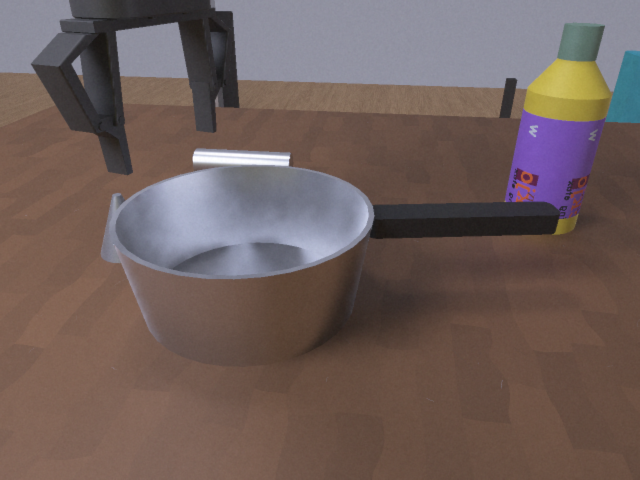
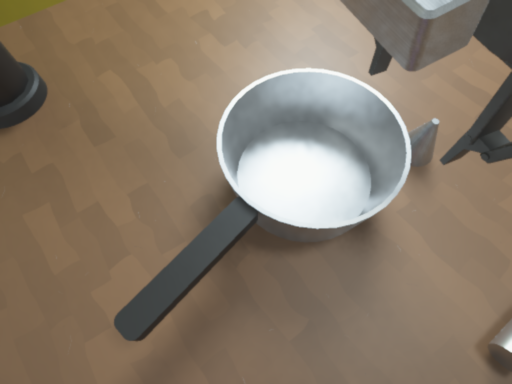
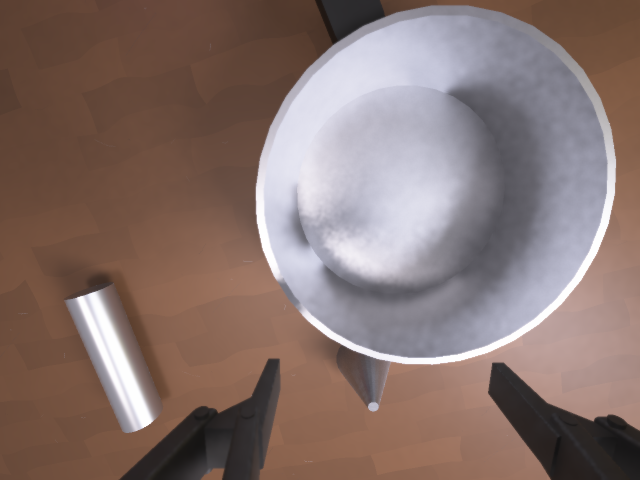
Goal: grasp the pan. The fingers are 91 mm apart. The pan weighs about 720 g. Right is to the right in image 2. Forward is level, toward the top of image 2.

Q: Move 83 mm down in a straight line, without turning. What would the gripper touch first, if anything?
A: The pan
